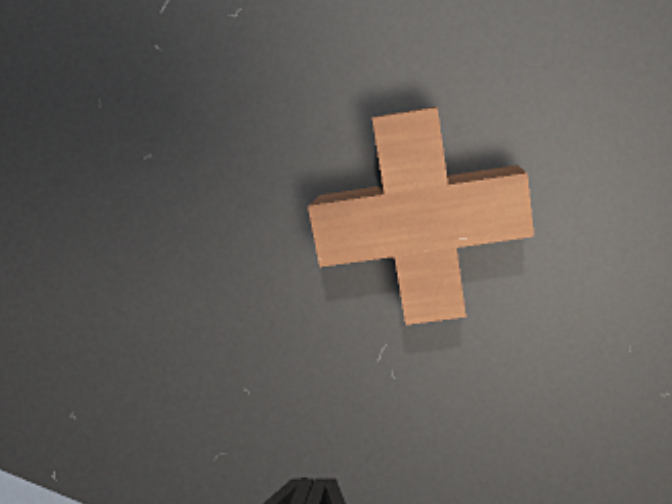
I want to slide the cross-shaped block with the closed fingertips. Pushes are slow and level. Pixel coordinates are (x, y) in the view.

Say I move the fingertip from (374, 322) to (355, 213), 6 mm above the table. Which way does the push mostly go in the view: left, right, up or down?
up

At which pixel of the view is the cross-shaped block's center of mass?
(421, 214)

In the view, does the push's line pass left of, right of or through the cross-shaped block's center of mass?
Left of it

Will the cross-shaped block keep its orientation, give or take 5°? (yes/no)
no
